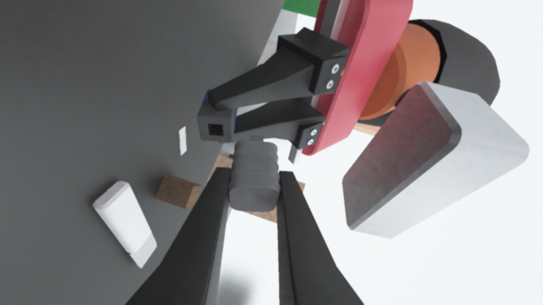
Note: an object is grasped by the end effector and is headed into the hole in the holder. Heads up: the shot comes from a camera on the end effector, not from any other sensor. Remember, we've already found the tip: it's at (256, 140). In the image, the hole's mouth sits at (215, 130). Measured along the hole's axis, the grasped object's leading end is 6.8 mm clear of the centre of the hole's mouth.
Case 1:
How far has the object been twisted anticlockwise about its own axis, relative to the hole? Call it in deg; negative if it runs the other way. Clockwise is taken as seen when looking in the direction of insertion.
0
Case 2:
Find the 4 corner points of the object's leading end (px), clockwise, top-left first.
(249, 134), (263, 135), (262, 145), (249, 144)
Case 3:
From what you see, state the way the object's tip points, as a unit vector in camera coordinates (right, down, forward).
[-0.02, -0.71, 0.70]
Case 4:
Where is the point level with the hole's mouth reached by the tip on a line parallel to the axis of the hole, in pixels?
(256, 130)
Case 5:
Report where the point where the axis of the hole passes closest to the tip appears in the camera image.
(212, 140)
